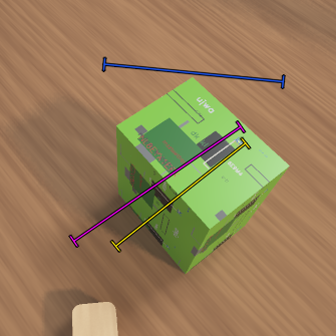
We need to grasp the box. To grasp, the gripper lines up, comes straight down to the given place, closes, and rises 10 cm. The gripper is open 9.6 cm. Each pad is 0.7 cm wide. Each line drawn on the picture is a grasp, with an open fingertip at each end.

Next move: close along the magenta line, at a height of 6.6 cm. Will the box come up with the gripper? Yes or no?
Yes
